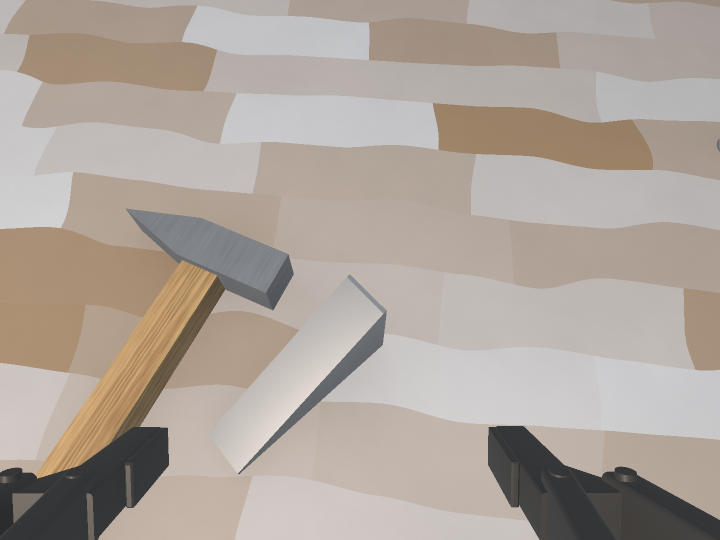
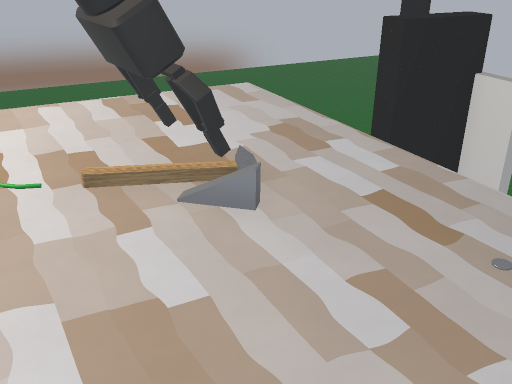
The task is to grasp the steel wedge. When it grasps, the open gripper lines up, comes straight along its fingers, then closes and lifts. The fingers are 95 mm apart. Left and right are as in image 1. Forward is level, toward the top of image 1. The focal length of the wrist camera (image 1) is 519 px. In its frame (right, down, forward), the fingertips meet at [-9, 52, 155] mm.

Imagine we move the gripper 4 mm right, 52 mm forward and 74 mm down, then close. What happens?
It's held firmly, and lifts cleanly.
